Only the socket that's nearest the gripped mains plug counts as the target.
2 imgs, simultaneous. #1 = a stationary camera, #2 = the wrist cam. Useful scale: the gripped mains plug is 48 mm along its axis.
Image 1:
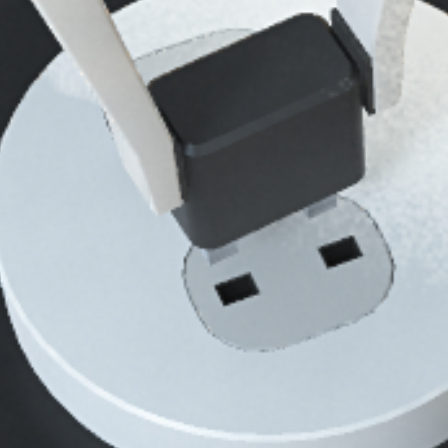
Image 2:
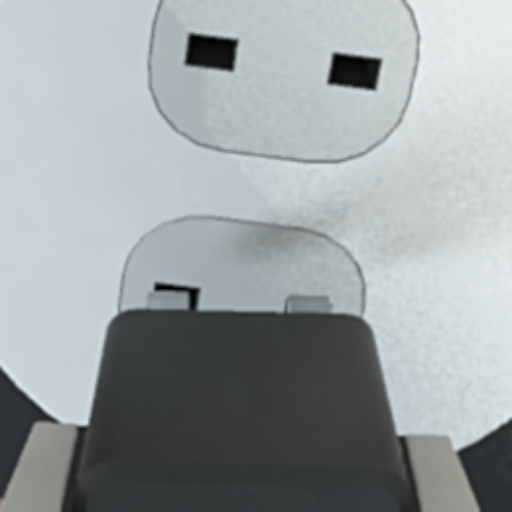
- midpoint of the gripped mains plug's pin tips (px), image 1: [268, 230]
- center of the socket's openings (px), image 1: [288, 270]
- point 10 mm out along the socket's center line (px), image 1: [285, 242]
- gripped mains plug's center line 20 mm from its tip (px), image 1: [262, 169]
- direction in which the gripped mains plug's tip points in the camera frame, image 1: [-0.05, 0.45, 0.89]
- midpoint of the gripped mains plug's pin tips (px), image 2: [237, 302]
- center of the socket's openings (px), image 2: [241, 306]
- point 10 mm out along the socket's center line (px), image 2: [241, 344]
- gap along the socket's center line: 7 mm
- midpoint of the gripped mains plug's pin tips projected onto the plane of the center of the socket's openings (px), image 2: [237, 276]
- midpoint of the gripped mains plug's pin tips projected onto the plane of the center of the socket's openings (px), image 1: [271, 250]

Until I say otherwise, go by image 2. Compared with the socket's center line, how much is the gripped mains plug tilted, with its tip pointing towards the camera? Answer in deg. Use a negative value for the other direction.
-1

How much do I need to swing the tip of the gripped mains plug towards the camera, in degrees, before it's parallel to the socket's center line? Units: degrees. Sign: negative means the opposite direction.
1

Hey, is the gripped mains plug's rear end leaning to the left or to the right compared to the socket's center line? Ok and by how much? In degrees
right, 1 degree

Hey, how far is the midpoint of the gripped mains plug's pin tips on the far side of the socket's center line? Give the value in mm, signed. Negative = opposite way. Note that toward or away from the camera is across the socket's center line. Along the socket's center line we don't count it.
-6

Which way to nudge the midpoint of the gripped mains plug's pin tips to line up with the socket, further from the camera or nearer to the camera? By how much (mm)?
further, 6 mm

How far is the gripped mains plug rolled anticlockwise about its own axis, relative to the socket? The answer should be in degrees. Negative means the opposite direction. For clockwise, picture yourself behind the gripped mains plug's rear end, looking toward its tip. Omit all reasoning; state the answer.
6

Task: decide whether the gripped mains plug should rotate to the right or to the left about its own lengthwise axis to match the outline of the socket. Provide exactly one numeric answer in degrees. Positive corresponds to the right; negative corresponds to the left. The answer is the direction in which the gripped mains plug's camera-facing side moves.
6
